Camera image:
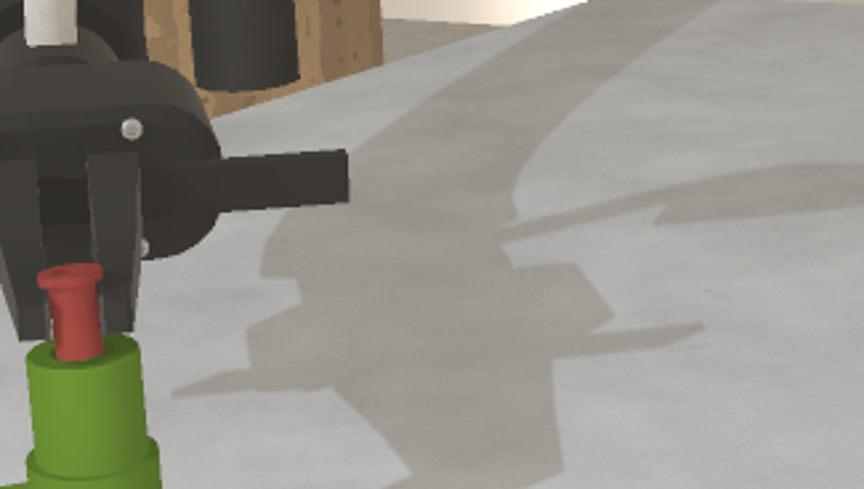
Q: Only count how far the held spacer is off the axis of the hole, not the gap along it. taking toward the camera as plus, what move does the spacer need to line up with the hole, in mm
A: -5.4 mm

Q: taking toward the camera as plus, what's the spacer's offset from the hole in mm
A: +5.4 mm

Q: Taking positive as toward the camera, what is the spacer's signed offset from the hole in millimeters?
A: +5.4 mm
